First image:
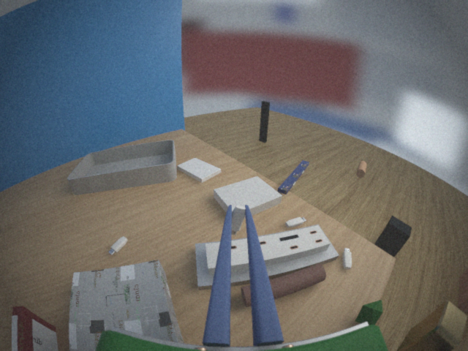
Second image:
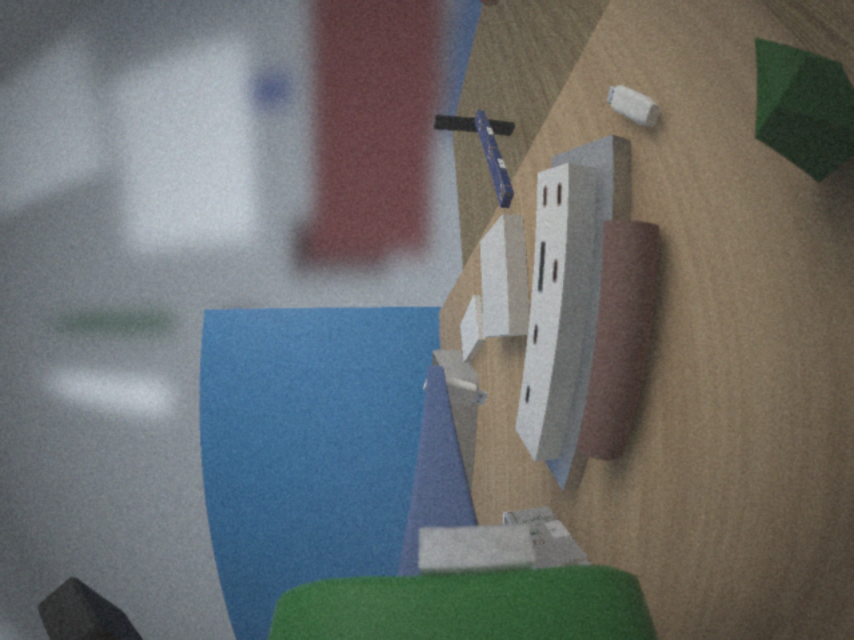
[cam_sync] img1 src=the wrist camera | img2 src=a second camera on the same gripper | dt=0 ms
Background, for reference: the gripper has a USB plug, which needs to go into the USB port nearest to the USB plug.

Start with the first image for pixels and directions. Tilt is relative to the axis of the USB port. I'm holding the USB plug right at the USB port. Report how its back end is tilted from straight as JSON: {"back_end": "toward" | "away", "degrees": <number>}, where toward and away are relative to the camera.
{"back_end": "away", "degrees": 11}

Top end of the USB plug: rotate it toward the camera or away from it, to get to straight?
Toward

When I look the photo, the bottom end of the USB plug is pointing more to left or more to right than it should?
left

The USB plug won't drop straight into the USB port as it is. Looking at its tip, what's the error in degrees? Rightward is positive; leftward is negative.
-14°
